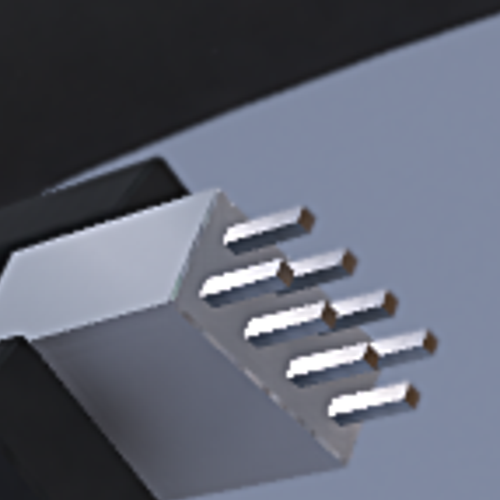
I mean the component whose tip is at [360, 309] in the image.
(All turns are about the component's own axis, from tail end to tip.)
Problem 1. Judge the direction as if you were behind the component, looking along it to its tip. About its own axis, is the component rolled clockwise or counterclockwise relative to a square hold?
clockwise

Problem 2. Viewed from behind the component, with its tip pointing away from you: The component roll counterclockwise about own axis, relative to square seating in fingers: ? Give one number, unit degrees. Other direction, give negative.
-11

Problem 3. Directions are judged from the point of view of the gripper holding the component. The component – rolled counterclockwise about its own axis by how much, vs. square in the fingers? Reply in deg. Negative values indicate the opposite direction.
-11

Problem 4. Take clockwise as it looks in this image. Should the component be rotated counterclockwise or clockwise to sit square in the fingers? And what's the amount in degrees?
11 degrees clockwise
